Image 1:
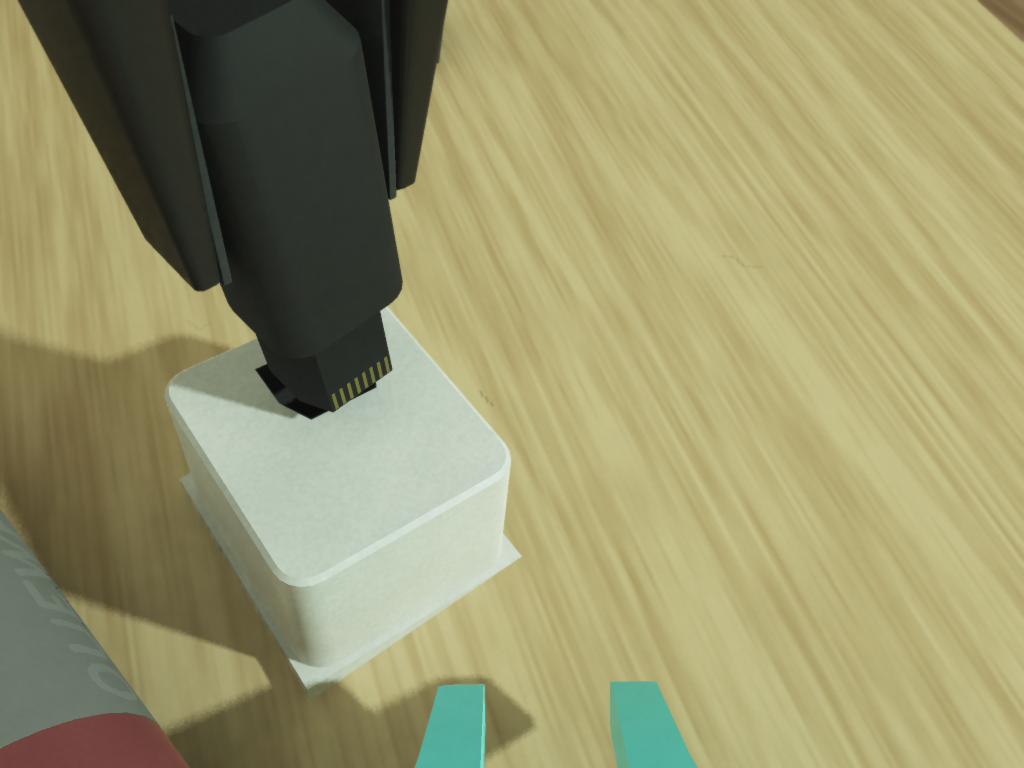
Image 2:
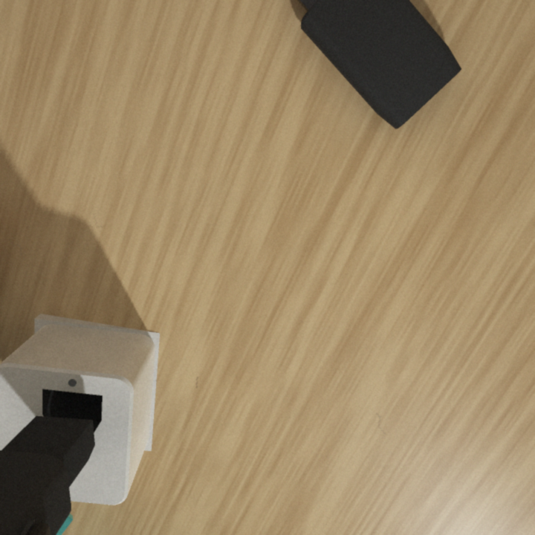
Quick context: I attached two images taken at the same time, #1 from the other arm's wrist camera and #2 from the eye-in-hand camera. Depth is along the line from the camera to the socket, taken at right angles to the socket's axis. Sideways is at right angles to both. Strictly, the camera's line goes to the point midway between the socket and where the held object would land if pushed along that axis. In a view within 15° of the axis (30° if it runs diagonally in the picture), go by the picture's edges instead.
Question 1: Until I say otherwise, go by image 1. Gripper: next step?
Swing the held plug's back end 6° right and 3° to the far side, pivoting on its tip. Roll it 7° clockwise, as seen from its back end. Shift the held plug 2.2 mm left and 3.0 mm to the far side. Then guide it straight in.
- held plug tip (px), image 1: (337, 366)
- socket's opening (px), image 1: (322, 374)
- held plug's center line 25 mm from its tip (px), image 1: (301, 242)
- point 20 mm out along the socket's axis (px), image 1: (309, 276)
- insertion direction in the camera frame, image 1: [-0.06, 0.63, 0.78]
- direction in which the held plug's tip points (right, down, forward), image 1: [0.02, 0.57, 0.82]
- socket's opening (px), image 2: (72, 413)
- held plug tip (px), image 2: (67, 438)
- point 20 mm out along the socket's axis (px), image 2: (35, 466)
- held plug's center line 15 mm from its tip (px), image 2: (31, 480)
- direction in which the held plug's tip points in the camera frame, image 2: [0.10, -0.27, 0.96]
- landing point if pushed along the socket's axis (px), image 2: (75, 425)
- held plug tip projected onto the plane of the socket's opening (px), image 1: (340, 389)
